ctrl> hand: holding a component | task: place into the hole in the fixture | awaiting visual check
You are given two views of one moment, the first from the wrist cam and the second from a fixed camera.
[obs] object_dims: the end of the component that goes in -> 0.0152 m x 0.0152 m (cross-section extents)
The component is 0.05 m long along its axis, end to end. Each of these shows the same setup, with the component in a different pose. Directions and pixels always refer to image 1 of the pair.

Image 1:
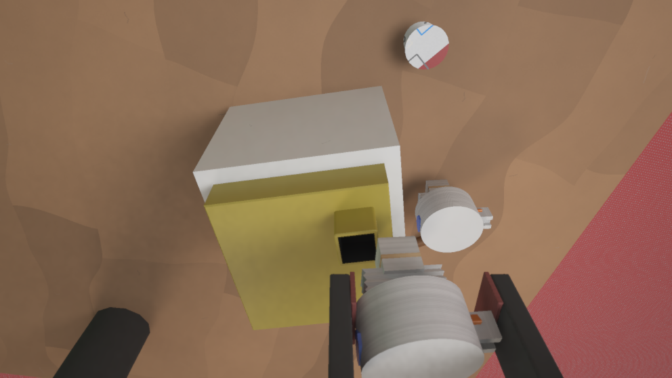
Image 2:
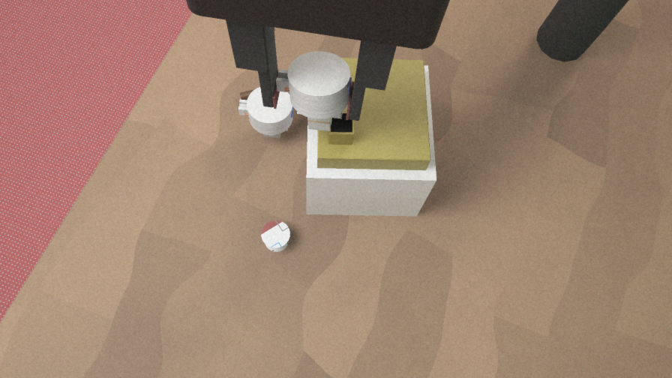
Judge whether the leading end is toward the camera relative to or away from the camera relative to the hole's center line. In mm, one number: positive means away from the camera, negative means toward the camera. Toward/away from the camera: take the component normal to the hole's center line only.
-3

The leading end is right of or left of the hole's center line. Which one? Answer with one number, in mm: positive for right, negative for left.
+15

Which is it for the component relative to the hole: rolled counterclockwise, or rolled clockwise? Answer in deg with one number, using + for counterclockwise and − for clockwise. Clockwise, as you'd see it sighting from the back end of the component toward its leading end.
-8

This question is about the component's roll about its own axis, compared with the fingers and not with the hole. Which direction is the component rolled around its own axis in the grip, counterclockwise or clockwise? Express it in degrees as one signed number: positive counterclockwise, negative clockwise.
0
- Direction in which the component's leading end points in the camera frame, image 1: [-0.08, -0.67, 0.74]

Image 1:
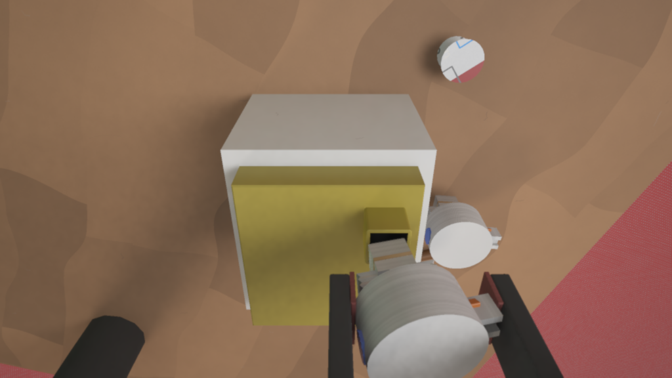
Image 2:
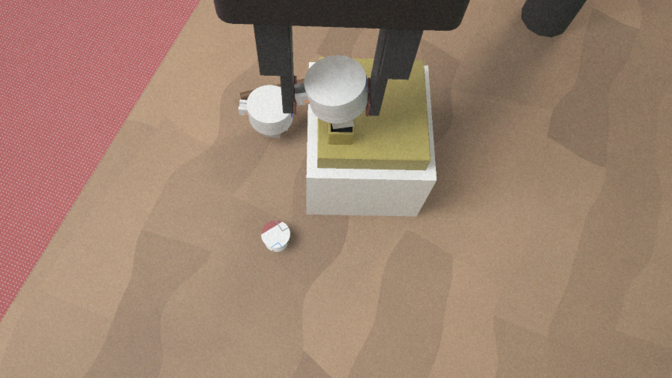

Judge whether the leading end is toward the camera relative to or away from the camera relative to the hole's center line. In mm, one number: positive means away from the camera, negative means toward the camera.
+2

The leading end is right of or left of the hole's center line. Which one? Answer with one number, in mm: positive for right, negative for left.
-1

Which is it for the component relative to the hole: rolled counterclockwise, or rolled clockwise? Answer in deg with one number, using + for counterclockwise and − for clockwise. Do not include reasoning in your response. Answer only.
+5

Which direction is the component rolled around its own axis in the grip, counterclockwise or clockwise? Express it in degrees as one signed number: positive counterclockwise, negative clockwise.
+5
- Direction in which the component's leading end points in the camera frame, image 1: [-0.16, -0.51, 0.84]

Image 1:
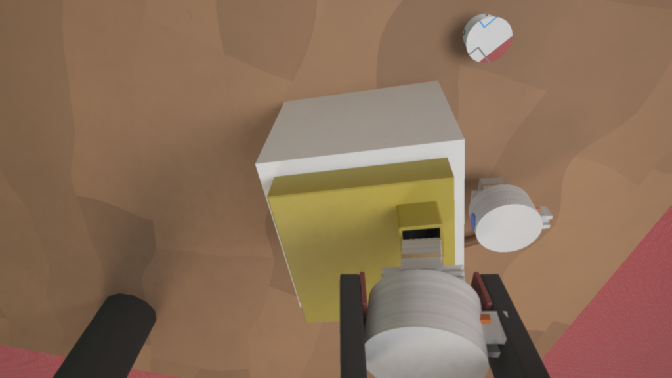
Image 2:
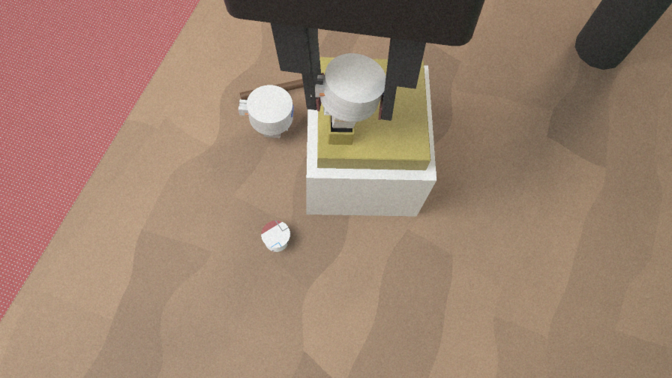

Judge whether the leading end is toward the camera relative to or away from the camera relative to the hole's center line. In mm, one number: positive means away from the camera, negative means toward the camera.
0

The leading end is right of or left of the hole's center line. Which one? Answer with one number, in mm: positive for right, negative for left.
0

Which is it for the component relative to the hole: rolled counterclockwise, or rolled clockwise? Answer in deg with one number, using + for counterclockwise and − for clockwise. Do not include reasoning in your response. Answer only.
+4

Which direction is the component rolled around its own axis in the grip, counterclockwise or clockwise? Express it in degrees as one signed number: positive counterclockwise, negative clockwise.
+14
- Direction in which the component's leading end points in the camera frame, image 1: [0.17, -0.60, 0.78]

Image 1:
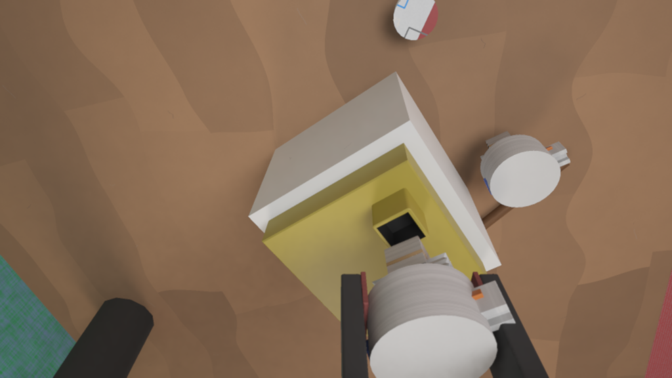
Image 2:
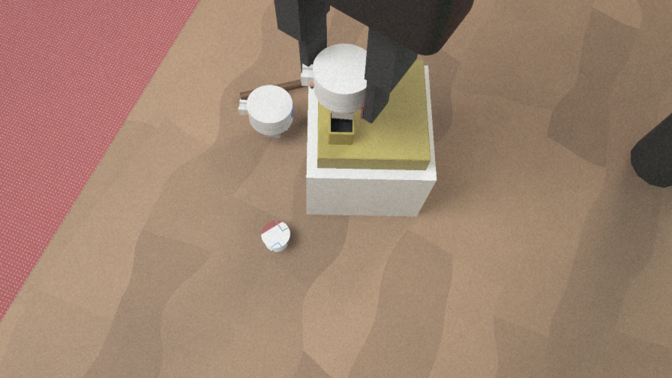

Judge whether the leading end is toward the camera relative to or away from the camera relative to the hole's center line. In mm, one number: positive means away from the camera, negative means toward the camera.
+5

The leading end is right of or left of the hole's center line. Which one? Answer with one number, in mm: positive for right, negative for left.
+1

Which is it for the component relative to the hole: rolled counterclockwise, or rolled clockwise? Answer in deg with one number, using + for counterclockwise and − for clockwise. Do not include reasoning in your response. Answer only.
-6

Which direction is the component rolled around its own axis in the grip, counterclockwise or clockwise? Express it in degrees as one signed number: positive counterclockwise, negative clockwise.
+29
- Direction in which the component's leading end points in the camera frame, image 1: [0.00, -0.52, 0.86]
